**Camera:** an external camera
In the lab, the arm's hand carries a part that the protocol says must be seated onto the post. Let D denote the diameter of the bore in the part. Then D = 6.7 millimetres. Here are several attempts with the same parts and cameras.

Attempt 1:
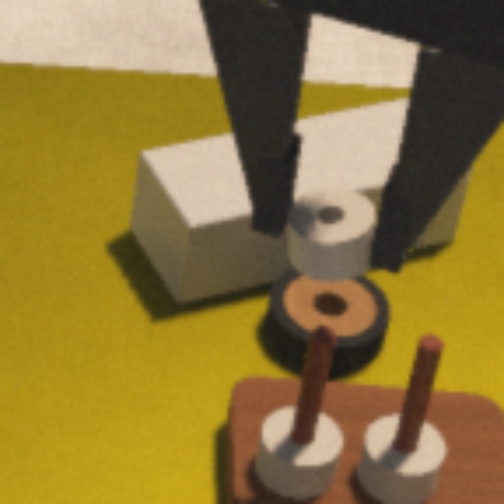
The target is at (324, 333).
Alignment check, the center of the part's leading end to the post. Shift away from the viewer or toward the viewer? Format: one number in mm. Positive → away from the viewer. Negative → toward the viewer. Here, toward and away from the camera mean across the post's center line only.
-2.5
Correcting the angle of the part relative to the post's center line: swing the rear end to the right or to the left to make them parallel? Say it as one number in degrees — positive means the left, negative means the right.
-11
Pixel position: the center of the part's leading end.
(332, 254)
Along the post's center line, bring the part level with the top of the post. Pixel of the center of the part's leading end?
(318, 324)
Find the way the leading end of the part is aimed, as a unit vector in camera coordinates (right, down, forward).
[0.07, 0.78, 0.62]
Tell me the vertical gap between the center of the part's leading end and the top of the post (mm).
22.9

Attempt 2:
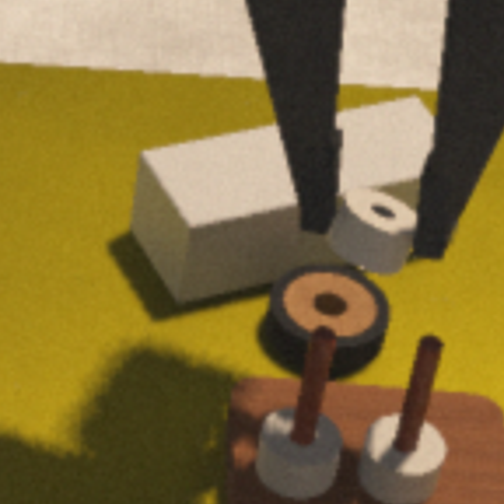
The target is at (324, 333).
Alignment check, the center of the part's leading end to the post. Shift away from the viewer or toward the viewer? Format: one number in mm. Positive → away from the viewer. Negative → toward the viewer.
-28.9
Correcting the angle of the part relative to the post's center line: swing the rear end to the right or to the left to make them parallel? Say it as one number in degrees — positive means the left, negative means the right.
12
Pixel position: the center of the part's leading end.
(364, 251)
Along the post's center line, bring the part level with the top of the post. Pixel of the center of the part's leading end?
(362, 261)
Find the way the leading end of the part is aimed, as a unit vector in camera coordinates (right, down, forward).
[-0.35, 0.82, 0.44]
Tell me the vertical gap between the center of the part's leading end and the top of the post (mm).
3.5

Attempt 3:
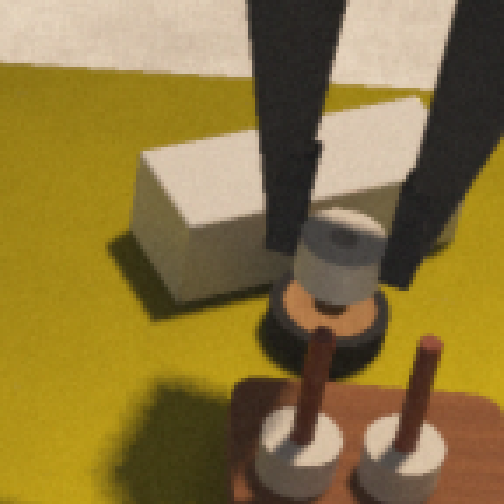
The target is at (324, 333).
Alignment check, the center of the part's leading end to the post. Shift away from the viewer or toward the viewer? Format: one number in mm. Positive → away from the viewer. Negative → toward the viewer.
0.0
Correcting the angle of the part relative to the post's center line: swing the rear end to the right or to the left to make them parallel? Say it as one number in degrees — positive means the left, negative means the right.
0
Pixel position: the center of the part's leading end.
(336, 275)
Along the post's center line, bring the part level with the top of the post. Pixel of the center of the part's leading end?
(324, 333)
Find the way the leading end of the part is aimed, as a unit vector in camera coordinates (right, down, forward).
[-0.11, 0.75, 0.65]
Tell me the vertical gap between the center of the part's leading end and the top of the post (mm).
18.8

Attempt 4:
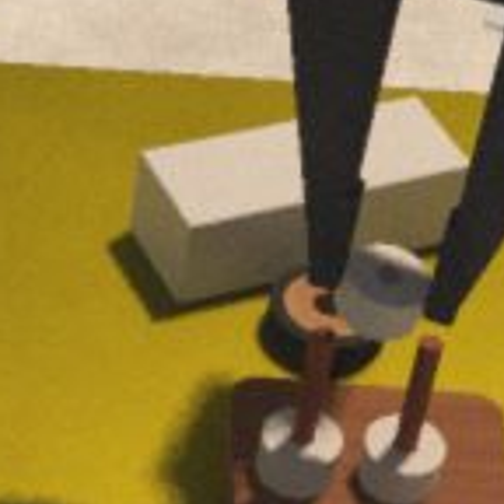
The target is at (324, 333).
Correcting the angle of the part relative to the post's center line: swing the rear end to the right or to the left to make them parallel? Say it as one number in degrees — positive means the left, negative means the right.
5
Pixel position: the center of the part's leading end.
(376, 310)
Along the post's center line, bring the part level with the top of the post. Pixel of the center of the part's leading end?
(369, 340)
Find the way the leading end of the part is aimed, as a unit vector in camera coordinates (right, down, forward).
[-0.20, 0.70, 0.69]
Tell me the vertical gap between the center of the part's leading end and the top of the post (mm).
10.3

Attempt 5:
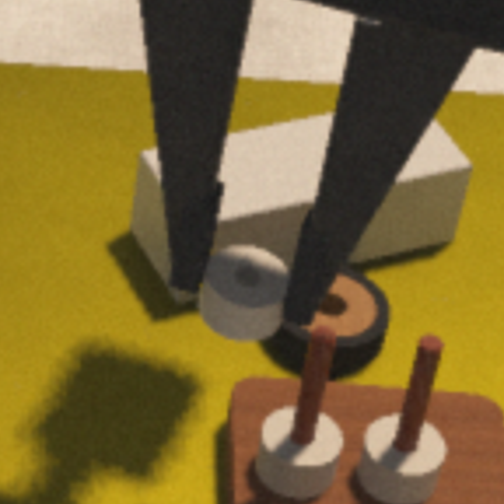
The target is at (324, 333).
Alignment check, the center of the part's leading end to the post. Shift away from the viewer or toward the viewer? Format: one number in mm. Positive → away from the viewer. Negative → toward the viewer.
-0.9
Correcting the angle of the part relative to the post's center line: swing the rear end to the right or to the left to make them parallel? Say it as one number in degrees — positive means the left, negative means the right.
2
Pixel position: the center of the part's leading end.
(240, 311)
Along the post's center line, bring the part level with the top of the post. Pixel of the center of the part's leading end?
(239, 313)
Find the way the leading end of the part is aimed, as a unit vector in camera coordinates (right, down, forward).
[-0.15, 0.71, 0.69]
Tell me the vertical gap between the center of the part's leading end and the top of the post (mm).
0.8
